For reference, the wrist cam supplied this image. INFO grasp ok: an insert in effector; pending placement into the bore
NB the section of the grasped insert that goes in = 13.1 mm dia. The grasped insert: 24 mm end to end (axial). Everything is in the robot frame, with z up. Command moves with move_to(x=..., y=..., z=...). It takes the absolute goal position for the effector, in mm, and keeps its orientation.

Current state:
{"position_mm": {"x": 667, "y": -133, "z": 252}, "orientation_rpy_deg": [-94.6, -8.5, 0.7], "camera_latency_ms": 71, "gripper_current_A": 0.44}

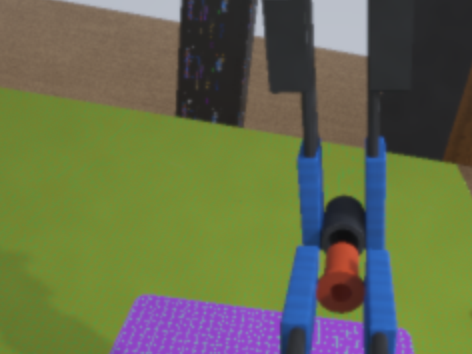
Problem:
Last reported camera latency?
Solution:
71 ms
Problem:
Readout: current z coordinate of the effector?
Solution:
252
